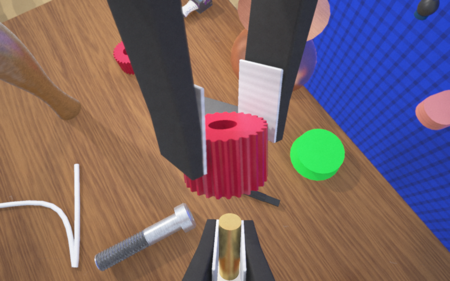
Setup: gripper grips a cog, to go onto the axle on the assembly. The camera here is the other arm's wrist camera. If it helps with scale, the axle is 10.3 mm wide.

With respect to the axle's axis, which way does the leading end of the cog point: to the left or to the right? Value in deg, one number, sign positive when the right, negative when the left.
4

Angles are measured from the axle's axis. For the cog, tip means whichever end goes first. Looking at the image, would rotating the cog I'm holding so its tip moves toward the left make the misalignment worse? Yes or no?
No
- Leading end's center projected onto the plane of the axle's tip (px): (225, 222)
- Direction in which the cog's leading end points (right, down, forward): [0.06, 0.92, 0.38]
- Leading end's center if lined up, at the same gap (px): (230, 174)
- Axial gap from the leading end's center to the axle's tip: 25 mm
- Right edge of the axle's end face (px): (241, 221)

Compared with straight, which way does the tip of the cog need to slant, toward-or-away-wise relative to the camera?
Away from the camera

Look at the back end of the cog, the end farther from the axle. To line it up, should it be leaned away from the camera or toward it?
Toward it
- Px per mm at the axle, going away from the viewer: 1.6
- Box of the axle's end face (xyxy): [218, 213, 241, 230]
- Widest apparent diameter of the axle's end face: 23 px
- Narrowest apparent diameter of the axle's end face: 17 px
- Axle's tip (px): (230, 221)
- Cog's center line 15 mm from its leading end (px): (223, 141)
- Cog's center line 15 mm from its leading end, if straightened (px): (226, 142)
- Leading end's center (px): (226, 175)
